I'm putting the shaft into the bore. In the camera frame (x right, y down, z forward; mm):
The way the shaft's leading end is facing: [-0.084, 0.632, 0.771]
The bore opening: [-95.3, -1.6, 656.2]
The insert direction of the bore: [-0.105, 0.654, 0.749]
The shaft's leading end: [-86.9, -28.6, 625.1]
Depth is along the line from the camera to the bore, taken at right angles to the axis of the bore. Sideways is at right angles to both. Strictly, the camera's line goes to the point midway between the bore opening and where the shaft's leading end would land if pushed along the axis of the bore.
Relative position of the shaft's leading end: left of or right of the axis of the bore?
Right
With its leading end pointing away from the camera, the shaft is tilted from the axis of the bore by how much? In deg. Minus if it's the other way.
1.7
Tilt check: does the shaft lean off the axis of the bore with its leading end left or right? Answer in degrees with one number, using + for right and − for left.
1.4
